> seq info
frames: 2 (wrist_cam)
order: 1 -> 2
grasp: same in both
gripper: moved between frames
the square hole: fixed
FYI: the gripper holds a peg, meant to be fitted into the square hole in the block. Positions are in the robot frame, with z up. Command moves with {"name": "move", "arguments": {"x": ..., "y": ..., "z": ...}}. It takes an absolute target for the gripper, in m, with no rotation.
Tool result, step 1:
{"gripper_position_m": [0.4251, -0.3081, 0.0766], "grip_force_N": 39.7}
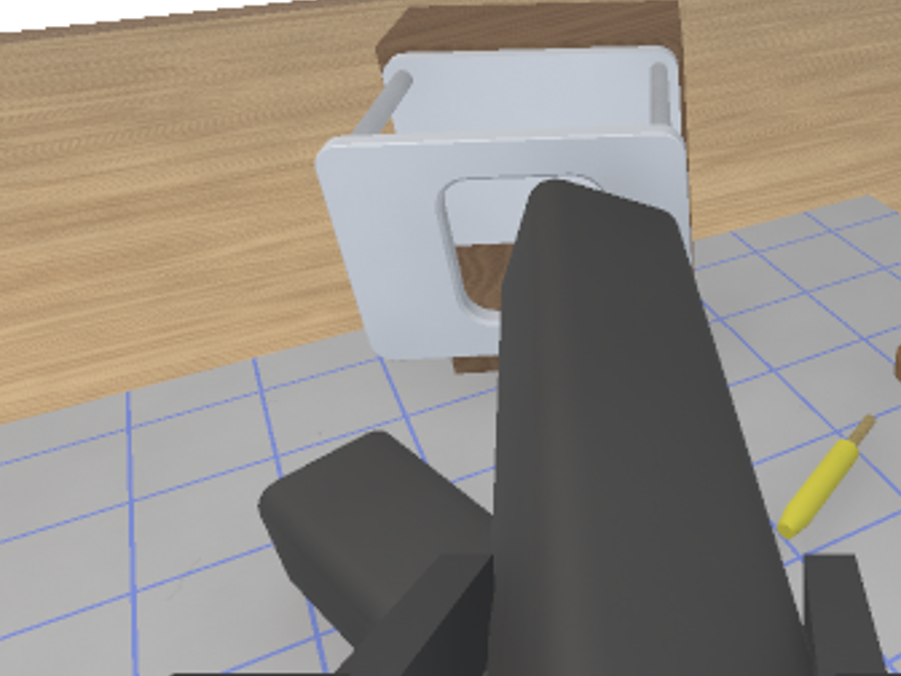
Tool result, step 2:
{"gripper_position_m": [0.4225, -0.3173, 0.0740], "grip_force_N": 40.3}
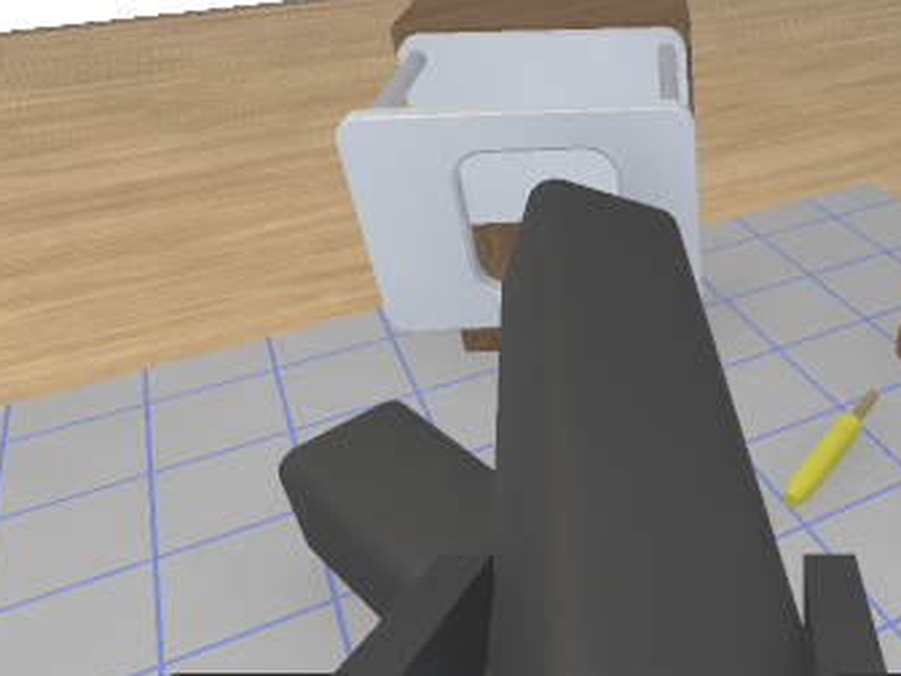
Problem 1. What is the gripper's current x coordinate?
0.4225 m
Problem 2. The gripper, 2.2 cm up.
{"name": "move", "arguments": {"x": 0.4225, "y": -0.3173, "z": 0.0960}}
